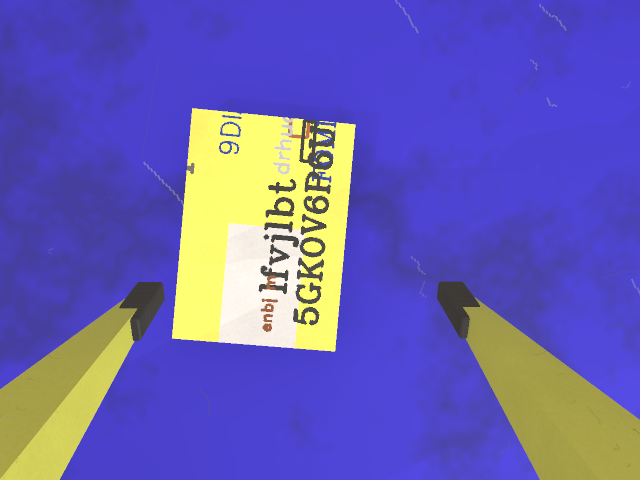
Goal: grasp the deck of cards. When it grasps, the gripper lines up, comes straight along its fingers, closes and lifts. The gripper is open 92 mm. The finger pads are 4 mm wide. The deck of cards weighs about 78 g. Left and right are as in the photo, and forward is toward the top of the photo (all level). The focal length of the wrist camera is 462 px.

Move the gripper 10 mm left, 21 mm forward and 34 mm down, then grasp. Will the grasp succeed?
Yes.

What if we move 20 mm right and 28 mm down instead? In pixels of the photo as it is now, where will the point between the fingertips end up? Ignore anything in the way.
(353, 282)

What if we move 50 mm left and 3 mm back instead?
(152, 300)
